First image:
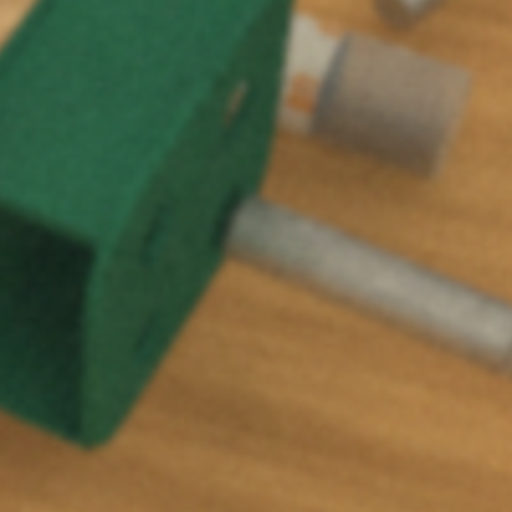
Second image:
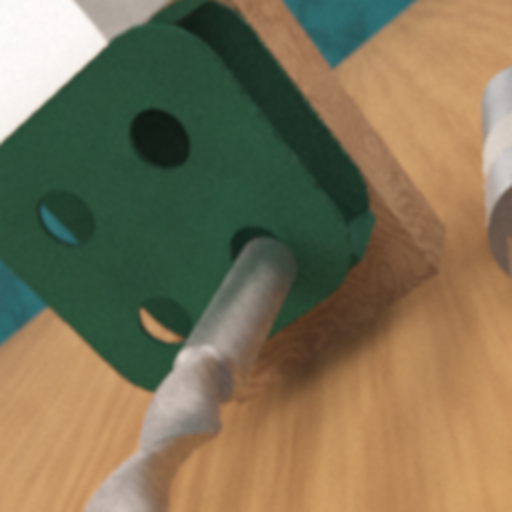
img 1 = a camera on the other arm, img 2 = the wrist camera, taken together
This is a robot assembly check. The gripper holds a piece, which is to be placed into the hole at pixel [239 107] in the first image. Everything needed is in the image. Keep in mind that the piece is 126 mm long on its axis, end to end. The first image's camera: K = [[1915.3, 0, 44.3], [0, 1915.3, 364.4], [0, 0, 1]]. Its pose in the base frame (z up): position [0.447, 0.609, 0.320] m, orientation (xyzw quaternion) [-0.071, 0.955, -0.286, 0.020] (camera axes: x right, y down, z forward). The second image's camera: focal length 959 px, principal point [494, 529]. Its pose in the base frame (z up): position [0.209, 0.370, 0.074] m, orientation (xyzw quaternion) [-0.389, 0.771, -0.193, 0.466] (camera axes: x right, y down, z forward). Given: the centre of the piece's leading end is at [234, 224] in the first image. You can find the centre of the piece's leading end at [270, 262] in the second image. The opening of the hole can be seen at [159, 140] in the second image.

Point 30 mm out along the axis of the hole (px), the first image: [401, 173]
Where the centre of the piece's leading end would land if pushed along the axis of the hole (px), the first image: [227, 221]
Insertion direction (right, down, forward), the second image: [0.02, -0.61, 0.79]
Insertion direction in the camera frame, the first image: [-0.88, -0.40, 0.26]
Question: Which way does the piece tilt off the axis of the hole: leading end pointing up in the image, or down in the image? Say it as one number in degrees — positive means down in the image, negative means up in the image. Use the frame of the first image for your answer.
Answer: 0.0
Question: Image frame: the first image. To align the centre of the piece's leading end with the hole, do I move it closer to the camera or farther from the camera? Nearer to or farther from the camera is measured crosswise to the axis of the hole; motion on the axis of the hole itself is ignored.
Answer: Closer
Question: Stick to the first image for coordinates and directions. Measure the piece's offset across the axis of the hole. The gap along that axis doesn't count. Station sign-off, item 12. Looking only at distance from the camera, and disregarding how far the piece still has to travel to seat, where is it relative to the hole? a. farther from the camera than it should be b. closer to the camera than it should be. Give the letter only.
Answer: a
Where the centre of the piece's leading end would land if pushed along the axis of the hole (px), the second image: [271, 260]
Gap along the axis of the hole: 1.3 mm
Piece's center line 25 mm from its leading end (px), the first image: [356, 276]
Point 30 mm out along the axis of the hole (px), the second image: [113, 185]
